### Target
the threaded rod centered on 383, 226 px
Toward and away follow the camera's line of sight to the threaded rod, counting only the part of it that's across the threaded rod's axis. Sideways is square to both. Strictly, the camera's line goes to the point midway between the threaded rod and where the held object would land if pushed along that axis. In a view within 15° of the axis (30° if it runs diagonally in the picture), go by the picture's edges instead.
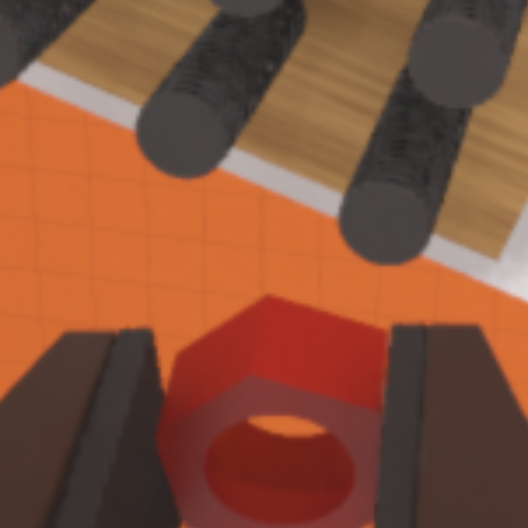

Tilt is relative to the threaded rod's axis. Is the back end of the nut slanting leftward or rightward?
It slants rightward.
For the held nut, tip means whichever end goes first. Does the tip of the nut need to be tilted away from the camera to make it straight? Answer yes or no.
yes
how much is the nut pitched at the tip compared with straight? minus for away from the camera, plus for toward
+4°
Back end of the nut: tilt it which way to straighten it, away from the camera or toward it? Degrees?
Toward the camera, 4°
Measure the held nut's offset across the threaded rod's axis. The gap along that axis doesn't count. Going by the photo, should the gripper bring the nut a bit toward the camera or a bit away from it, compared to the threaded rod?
A bit away from the camera, 5.4 mm.
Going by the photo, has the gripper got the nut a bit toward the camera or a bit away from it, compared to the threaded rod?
A bit toward the camera, 5.4 mm.
